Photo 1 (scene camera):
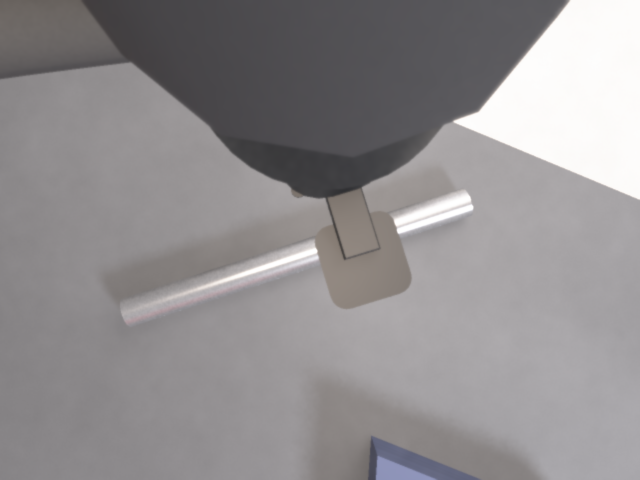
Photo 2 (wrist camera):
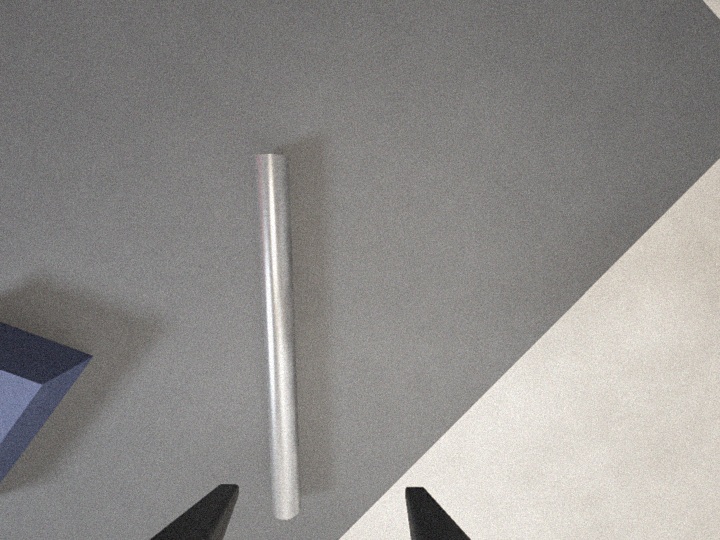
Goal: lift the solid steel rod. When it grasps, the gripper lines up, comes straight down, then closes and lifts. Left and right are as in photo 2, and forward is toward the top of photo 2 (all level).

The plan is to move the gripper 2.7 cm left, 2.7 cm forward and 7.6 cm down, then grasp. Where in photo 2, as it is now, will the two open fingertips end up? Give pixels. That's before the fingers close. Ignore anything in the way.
[231, 343] and [340, 345]

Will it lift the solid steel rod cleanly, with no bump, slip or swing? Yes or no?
Yes
